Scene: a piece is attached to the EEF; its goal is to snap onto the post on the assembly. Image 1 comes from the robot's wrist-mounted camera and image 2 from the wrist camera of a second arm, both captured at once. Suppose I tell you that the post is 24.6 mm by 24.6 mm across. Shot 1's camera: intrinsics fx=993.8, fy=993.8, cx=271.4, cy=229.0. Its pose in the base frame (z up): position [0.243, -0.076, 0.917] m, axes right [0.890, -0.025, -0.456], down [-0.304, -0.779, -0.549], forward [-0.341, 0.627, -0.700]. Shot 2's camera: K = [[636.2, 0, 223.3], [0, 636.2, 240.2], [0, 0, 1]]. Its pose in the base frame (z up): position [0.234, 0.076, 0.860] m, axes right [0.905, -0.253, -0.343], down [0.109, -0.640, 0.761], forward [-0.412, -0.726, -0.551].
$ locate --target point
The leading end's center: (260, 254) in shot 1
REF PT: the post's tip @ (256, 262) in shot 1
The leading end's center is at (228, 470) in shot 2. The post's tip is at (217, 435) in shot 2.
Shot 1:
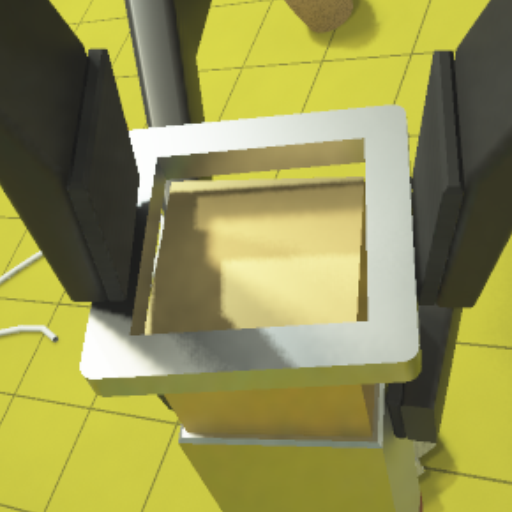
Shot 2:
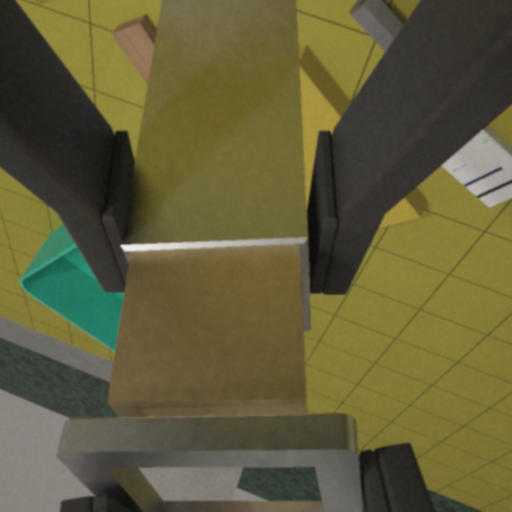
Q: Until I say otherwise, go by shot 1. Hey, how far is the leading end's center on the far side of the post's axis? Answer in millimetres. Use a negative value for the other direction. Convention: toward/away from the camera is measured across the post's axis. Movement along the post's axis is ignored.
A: -2

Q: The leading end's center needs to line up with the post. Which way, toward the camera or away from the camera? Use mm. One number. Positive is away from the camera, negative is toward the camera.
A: 2

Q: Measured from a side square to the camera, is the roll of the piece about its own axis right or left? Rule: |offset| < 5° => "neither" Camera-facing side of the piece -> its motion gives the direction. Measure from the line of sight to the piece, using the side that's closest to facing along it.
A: left

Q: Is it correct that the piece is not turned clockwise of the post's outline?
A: Yes

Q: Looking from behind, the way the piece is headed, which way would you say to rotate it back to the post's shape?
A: Clockwise.

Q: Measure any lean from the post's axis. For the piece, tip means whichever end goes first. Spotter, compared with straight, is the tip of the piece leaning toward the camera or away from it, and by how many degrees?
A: Toward the camera, 4°

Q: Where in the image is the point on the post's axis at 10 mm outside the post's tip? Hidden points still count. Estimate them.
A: (239, 214)

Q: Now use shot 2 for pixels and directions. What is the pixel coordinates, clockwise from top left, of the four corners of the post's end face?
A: (107, 401), (305, 399), (309, 463), (150, 463)

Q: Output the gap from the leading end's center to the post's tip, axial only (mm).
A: 4 mm

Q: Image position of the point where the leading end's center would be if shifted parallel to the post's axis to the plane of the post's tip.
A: (229, 439)

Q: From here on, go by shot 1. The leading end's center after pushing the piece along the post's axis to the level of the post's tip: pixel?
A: (266, 273)

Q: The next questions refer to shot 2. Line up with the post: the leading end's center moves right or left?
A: left
